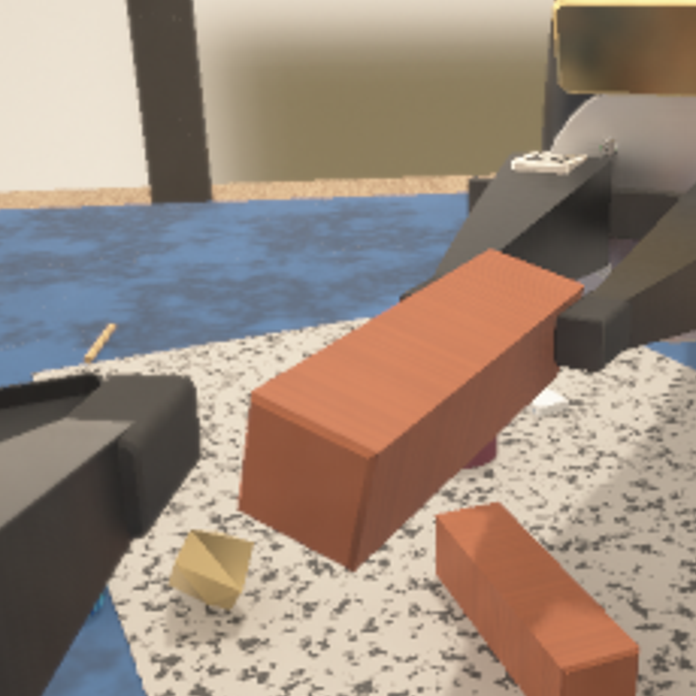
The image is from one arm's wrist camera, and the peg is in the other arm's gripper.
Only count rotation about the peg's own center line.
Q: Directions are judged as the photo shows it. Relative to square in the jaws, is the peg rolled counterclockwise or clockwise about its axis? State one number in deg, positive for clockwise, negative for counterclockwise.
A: 14.6
